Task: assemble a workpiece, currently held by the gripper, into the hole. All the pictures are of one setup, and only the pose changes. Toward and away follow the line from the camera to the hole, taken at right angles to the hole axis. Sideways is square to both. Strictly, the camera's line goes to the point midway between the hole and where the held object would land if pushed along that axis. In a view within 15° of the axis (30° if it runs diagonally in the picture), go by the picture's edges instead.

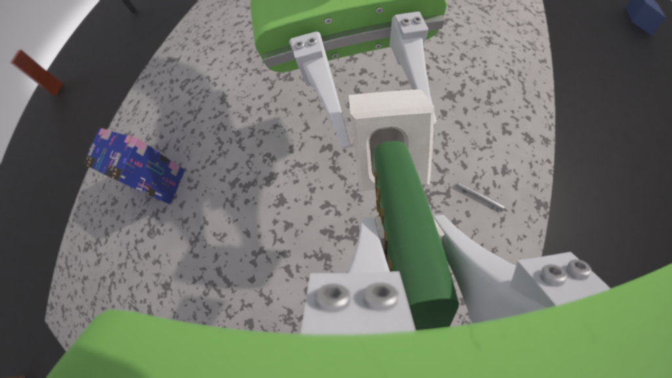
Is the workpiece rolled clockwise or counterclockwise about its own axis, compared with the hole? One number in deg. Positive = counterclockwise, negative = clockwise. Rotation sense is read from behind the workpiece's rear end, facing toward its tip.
0.0
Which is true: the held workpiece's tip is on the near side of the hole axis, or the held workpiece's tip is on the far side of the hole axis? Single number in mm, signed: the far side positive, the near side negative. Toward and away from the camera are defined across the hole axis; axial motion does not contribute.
0
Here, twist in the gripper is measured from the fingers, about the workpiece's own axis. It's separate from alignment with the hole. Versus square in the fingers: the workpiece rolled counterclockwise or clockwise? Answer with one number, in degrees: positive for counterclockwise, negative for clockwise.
5.7

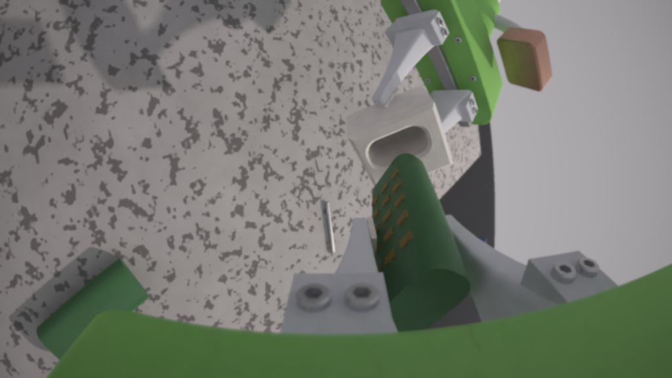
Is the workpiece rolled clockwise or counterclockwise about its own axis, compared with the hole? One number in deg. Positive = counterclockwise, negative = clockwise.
34.0
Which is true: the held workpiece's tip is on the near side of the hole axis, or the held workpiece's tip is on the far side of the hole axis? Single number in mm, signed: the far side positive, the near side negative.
9
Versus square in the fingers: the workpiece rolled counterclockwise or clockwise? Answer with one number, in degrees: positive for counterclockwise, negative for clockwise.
-31.2

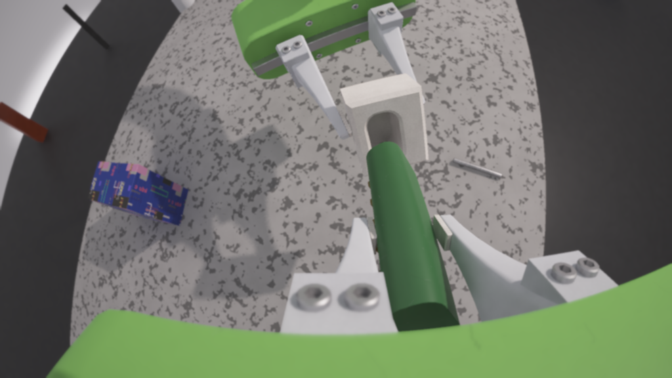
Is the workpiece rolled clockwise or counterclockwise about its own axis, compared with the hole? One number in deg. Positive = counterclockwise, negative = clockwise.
19.4
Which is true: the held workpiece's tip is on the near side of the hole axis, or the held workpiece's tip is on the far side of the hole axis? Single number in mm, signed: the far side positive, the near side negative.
1
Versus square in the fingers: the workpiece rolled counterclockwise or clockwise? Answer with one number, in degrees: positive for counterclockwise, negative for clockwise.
31.9

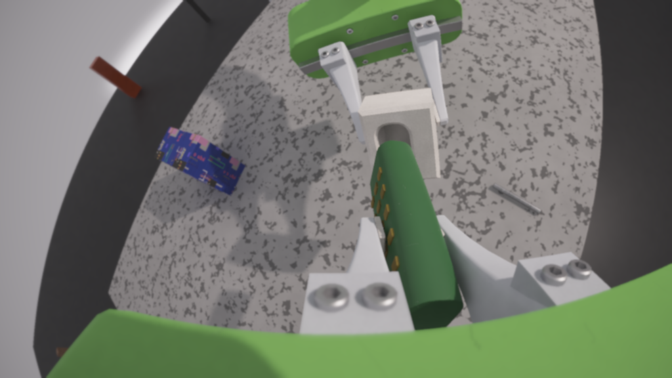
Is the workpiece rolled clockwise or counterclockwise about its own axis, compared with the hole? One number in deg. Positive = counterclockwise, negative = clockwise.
-21.0
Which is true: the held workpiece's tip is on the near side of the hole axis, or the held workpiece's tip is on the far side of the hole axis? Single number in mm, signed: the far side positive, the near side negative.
-5
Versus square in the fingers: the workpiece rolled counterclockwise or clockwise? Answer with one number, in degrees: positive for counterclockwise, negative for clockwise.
-7.3

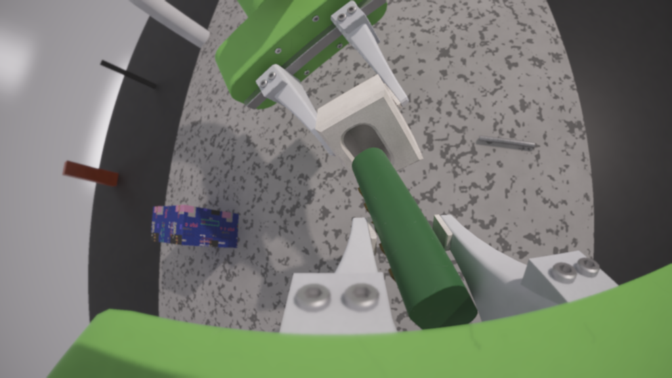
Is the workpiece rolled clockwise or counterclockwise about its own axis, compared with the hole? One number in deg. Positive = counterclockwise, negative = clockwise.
0.2
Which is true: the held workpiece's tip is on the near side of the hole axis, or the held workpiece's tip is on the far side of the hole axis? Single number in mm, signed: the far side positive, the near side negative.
2
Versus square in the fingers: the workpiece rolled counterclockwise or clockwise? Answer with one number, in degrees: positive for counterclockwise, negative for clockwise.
32.0
